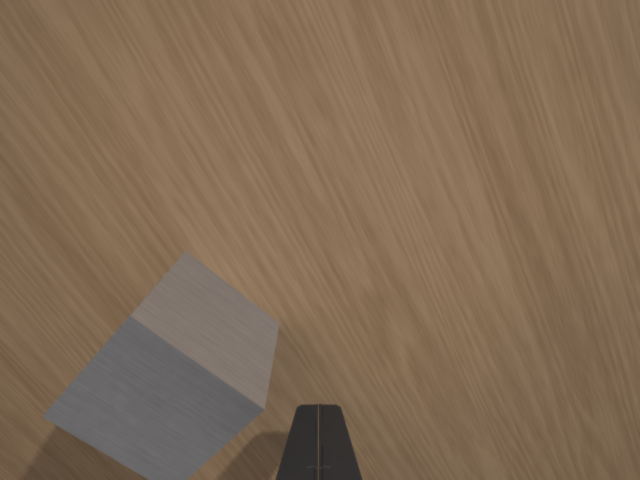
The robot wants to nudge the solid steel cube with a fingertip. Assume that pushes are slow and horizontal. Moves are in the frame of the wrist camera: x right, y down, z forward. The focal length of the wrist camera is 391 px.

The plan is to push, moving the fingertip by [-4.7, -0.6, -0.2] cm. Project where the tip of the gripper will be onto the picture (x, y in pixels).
[179, 394]

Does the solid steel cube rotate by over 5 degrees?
Yes
